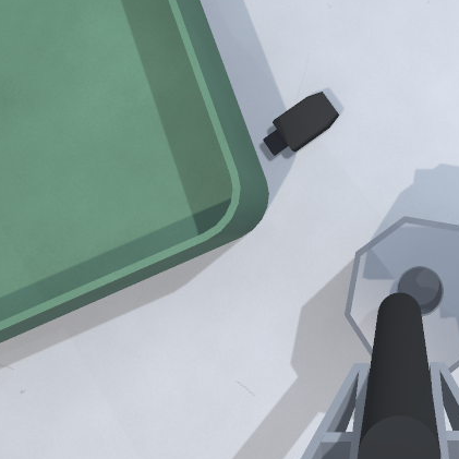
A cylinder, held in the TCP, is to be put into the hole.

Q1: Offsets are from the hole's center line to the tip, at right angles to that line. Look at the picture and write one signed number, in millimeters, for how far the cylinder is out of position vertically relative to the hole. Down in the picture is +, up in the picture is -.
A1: +5.6 mm

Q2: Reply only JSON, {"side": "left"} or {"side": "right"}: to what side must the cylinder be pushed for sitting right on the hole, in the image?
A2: {"side": "right"}

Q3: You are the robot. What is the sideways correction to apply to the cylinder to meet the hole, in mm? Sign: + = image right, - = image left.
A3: +5.9 mm

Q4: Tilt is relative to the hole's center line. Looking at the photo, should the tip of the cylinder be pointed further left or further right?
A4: It should be pointed further right.

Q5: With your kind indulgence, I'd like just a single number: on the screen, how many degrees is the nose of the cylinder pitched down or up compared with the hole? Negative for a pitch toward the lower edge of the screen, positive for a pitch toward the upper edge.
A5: +7°
